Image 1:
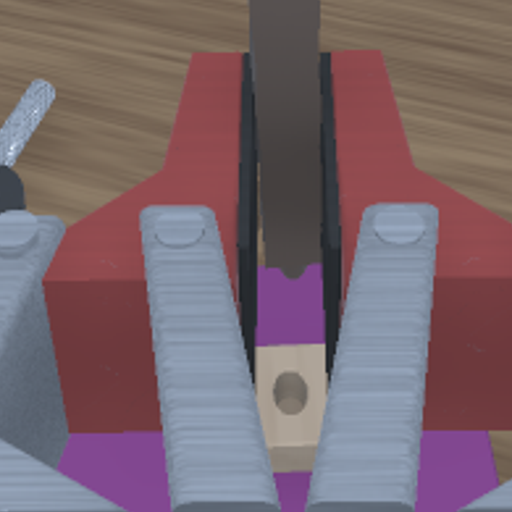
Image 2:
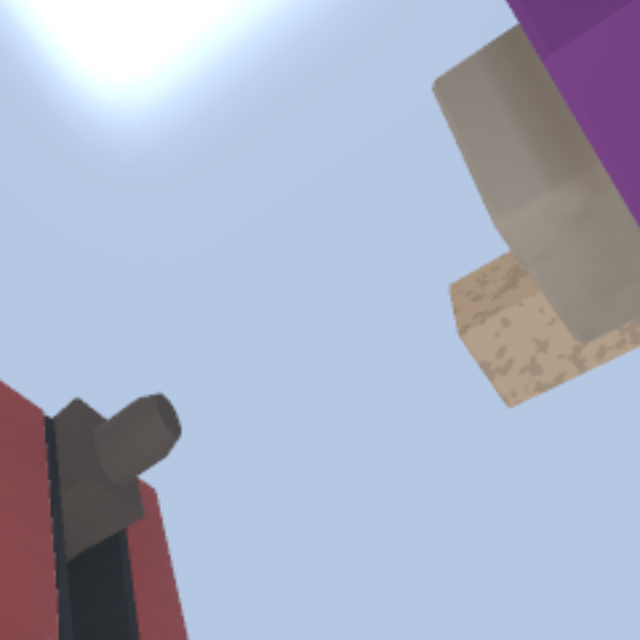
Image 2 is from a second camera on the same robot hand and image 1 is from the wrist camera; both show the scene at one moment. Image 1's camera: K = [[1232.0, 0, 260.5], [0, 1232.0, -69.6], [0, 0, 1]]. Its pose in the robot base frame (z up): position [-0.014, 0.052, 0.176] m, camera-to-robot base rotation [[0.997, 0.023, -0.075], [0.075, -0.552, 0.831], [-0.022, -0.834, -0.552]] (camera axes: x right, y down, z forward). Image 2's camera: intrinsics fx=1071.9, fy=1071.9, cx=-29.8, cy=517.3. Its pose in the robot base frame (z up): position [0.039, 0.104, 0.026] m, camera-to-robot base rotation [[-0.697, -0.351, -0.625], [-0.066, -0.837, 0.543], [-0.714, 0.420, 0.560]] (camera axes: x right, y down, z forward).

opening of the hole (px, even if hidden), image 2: (503, 213)
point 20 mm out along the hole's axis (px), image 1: (288, 292)
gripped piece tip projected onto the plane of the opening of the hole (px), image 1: (293, 398)
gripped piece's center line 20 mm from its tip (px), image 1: (287, 155)
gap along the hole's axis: 26 mm
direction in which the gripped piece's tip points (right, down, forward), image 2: [0.70, -0.50, -0.51]
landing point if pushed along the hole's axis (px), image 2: (505, 220)
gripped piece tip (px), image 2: (168, 415)
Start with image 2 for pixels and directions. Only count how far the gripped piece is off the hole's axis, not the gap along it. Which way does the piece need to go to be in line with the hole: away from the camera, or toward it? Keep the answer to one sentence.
It needs to go away from the camera.
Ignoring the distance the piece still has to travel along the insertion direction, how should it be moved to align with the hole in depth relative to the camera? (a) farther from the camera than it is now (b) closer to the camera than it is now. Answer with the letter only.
a
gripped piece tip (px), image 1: (292, 263)
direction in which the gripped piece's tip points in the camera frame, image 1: [0.04, 0.78, 0.63]
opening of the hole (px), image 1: (290, 391)
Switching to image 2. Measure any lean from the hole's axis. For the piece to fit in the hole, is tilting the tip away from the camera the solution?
No
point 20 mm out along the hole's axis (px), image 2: (240, 366)
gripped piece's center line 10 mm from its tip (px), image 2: (73, 481)
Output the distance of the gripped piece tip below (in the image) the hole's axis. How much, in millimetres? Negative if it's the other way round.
0
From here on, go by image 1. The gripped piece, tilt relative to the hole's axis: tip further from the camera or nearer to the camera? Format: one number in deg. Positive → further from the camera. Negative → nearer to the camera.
5
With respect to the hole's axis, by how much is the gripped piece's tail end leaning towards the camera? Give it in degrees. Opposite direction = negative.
5
